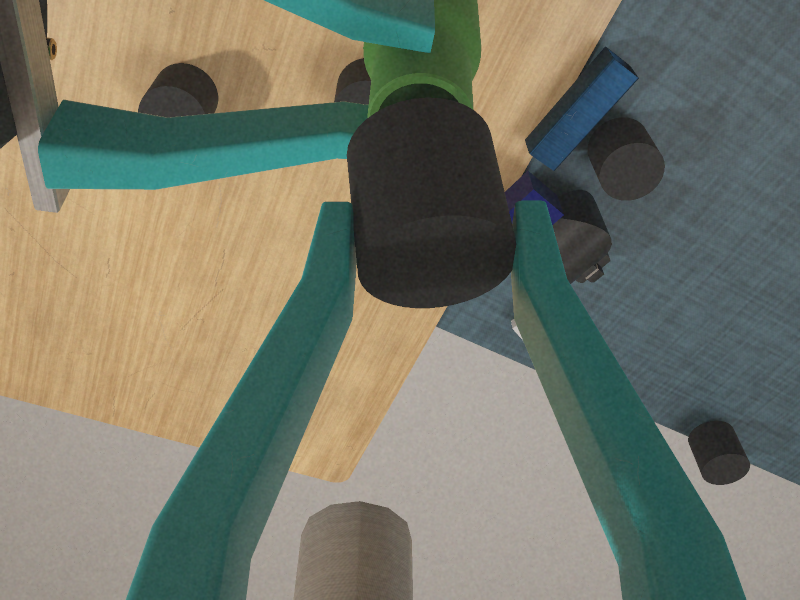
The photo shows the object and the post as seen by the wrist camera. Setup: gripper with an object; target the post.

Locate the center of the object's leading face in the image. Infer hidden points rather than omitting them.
[419, 151]
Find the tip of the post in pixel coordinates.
[420, 122]
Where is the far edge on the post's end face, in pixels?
[419, 164]
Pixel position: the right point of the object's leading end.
[491, 145]
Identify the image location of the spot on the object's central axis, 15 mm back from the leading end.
[429, 214]
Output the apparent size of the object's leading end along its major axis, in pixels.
146
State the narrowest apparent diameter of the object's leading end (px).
100
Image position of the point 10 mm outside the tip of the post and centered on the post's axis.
[419, 152]
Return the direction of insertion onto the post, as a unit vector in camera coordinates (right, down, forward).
[0.03, -0.73, 0.68]
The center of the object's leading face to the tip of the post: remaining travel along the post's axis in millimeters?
13.1 mm
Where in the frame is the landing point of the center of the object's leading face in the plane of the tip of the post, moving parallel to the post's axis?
[420, 112]
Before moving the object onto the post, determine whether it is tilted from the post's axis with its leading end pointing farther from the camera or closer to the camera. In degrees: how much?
11° closer
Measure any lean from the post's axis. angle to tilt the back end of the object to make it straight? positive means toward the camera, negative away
+11°
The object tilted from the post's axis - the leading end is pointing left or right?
Left
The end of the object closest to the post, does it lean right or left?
It leans left.
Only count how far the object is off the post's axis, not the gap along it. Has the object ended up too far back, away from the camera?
No
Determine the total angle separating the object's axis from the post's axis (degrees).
14
